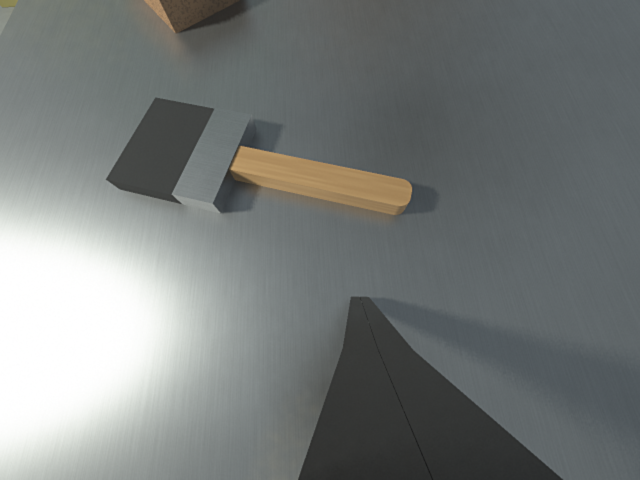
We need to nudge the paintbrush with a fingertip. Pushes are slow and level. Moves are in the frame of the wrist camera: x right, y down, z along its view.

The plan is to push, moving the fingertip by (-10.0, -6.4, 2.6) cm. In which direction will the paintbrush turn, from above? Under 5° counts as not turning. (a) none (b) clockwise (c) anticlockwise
b
